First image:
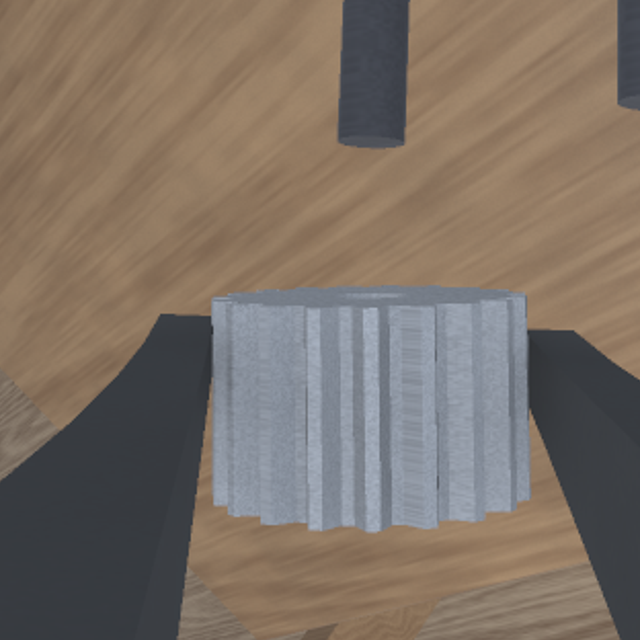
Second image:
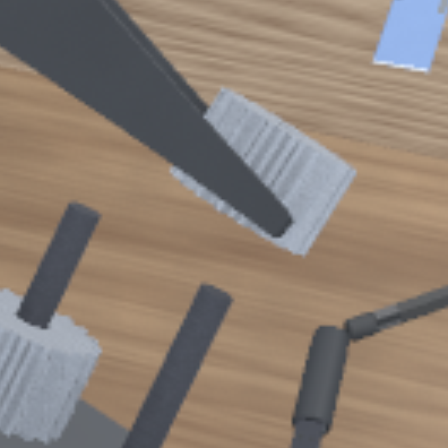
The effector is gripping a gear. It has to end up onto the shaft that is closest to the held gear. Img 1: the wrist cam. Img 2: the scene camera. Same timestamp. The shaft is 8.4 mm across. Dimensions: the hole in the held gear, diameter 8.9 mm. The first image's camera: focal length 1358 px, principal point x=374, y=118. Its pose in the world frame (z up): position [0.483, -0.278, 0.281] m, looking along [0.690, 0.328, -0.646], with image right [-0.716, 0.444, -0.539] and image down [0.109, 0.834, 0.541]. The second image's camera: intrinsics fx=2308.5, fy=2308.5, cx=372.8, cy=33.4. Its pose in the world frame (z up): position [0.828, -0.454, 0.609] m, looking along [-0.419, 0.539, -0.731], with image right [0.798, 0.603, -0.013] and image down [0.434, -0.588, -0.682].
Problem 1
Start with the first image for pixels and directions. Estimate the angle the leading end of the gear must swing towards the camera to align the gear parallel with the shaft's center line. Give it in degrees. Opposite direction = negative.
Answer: -8

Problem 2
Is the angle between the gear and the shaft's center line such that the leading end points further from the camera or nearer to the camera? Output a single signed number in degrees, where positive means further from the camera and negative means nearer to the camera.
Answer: -8

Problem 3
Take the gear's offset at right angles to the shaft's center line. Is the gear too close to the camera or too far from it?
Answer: Too close

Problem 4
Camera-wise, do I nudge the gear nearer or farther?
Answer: farther

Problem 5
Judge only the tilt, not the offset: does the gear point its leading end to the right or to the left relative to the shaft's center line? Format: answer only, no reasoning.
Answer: Left

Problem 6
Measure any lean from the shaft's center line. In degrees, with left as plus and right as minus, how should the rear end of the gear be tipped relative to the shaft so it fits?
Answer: +3°
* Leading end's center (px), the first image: x=369, y=295
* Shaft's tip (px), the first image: x=371, y=142
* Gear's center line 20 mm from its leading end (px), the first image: x=371, y=466
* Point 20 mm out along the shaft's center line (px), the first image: x=364, y=305
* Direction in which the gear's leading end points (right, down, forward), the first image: [-0.01, -1.00, 0.06]
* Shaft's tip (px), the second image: x=217, y=291
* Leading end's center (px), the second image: x=237, y=213
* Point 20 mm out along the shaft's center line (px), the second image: x=253, y=216
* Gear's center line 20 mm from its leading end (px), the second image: x=283, y=140
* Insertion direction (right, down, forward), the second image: [-0.44, 0.89, 0.10]
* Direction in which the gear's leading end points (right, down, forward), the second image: [-0.53, 0.85, 0.00]
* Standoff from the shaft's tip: 19.1 mm
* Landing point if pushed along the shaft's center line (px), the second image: x=202, y=285
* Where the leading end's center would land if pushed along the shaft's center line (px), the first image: x=375, y=136
